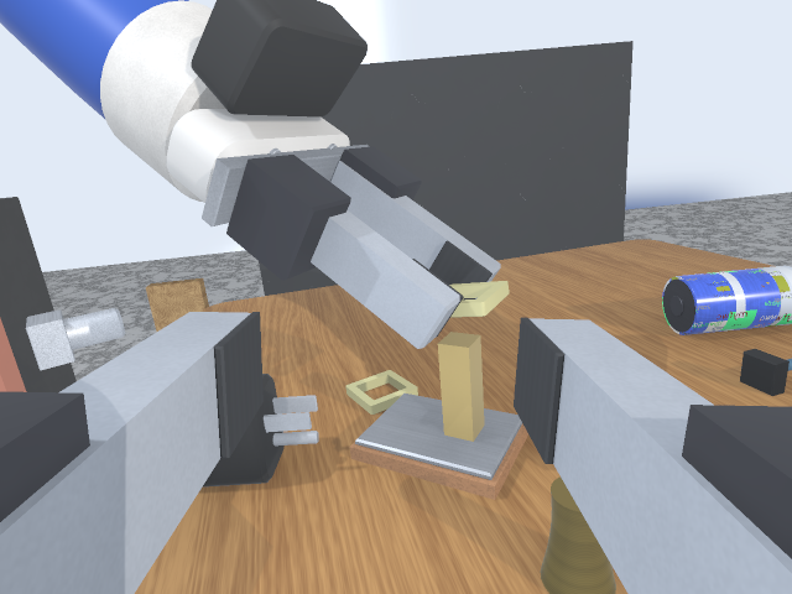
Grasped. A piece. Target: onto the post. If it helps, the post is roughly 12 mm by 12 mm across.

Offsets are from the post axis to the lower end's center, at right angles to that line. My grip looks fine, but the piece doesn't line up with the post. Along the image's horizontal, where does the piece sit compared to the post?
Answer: To the right of it.

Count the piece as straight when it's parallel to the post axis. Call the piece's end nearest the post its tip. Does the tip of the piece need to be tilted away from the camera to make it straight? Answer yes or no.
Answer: yes

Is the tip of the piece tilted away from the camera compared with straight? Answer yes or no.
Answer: no

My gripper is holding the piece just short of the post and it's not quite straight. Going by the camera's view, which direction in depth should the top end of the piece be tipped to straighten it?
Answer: Toward the camera

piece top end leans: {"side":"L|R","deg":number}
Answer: {"side":"L","deg":6}
